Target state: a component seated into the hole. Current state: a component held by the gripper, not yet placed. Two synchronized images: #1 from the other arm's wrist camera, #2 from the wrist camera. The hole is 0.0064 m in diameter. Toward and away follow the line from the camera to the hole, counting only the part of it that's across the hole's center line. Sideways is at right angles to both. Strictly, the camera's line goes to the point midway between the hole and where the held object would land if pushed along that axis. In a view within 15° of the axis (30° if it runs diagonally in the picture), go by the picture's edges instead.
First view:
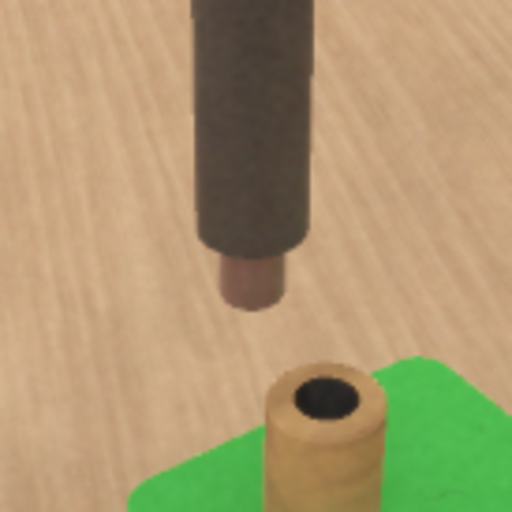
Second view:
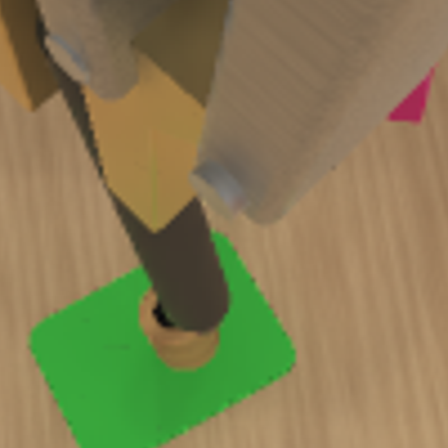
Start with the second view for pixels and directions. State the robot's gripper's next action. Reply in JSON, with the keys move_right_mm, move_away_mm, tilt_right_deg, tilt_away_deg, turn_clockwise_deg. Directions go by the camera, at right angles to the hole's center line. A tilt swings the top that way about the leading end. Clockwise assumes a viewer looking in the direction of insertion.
{"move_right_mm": -4.1, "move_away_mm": 7.3, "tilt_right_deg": -1, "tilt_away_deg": 0, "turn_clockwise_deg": 0}
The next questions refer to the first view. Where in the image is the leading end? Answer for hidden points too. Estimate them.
[252, 292]
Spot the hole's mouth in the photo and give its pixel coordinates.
[326, 398]
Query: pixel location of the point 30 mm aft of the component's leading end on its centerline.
[253, 8]
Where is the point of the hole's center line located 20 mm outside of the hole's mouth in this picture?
[335, 224]
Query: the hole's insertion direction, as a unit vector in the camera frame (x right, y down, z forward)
[-0.06, 0.89, 0.45]
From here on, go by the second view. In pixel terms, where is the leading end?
[203, 317]
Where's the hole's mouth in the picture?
[172, 311]
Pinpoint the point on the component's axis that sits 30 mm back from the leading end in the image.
[172, 238]
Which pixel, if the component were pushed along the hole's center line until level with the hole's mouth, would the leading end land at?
[212, 337]
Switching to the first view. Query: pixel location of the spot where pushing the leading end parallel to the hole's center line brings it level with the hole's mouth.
[251, 370]
